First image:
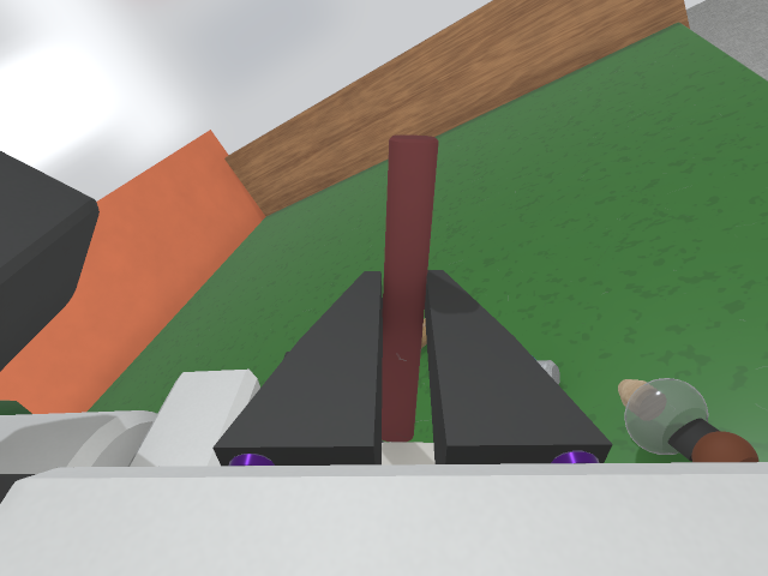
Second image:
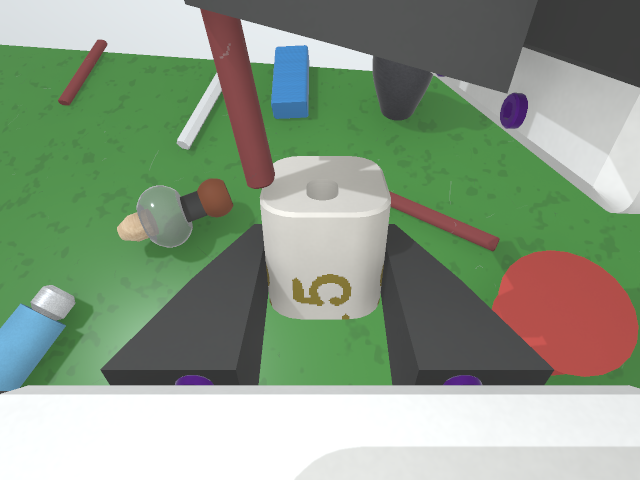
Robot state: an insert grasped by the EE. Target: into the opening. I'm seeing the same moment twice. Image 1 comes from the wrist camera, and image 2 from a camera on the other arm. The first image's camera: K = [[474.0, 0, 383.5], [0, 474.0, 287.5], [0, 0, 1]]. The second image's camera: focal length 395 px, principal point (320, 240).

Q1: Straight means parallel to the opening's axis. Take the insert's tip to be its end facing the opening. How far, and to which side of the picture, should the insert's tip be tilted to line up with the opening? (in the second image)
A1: 8° to the left
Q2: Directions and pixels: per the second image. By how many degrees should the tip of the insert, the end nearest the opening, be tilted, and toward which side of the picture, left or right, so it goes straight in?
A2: 8° to the left
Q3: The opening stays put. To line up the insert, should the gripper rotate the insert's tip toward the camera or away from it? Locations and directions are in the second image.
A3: Rotate the tip 4° away from the camera.
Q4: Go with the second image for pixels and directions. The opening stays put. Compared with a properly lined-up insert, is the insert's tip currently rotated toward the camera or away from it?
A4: The tip is rotated 4° toward the camera.
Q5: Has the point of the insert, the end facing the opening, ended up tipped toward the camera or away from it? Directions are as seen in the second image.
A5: Toward the camera
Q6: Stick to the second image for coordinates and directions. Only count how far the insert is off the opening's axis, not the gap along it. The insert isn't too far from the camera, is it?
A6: No, it isn't.
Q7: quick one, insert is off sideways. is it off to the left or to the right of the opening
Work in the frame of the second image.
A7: to the left
